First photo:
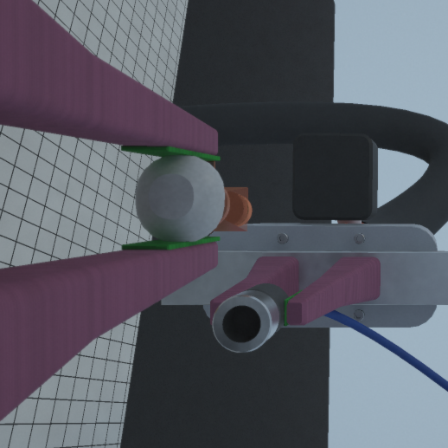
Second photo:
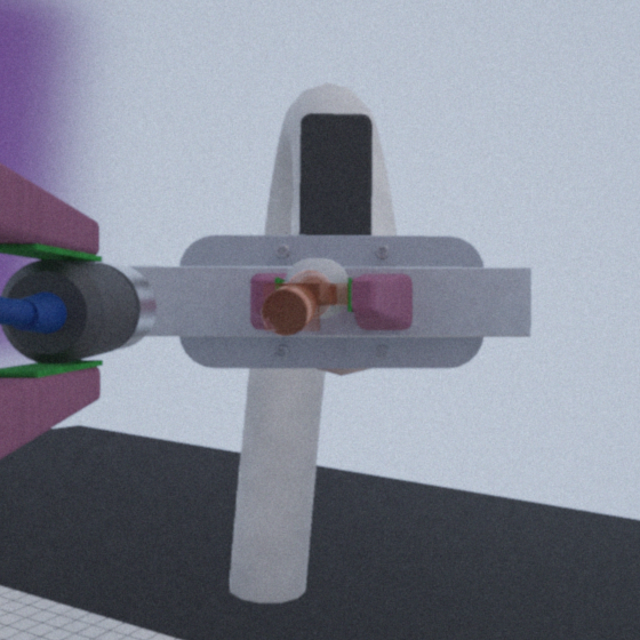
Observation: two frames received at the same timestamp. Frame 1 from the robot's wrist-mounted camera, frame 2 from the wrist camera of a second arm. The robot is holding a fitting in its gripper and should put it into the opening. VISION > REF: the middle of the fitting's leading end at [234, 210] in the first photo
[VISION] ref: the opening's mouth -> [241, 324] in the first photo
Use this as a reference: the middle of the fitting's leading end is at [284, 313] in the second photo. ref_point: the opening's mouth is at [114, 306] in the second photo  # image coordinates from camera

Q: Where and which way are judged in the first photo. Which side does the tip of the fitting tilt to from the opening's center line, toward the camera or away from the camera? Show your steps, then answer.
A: If it were straight, the fitting would be seen about 18° from end-on
It's seen about 13° from end-on
Its tail end leans 18 - 13 = 5° toward the camera, so its tip points away from the camera
=> away

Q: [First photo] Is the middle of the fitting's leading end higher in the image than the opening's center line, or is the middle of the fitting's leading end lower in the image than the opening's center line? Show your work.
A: Tip at [234, 210], opening at [241, 324]
Gap along the axis ≈ 2.6 mm
Pushed straight in, it lands at [238, 210]
Its miss has a component of 109.1 px up in the image
Scale that way ≈ 3.9 px/mm
Offset = 109.1 / 3.9 = 28.0 mm
=> higher

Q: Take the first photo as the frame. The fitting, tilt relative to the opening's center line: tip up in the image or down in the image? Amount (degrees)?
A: down, 1°
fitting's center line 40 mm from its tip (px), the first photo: [181, 198]
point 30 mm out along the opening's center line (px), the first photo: [193, 356]
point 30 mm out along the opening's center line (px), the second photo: [168, 301]
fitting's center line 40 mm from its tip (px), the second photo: [316, 288]
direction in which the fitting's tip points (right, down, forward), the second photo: [-0.05, 0.17, -0.98]
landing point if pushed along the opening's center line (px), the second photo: [282, 313]

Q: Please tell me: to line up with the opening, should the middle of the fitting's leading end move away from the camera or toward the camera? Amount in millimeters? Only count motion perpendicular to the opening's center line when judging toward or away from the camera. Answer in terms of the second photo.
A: away, 28.5 mm

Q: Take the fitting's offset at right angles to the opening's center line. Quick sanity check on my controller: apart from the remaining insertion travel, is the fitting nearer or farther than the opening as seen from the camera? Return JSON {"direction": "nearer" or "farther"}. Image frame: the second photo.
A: {"direction": "nearer"}
